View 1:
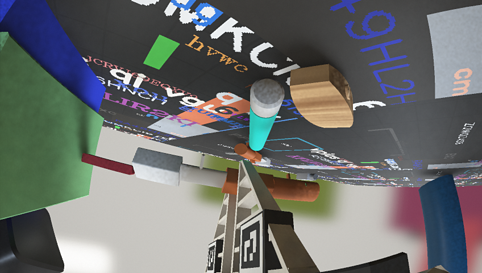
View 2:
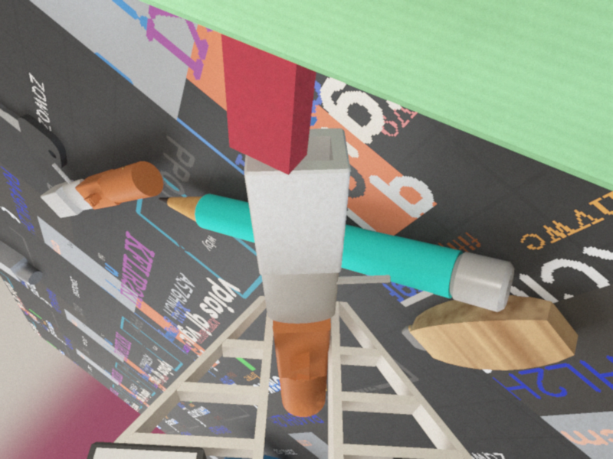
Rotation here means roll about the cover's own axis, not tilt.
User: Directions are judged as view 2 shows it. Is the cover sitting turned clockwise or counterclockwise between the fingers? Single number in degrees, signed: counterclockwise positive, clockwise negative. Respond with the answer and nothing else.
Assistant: 4
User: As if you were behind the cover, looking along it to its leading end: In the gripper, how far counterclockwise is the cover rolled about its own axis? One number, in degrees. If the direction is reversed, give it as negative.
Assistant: -4
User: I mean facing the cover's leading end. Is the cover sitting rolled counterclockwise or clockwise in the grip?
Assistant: Counterclockwise
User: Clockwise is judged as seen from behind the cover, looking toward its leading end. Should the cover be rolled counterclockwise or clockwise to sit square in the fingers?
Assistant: Counterclockwise
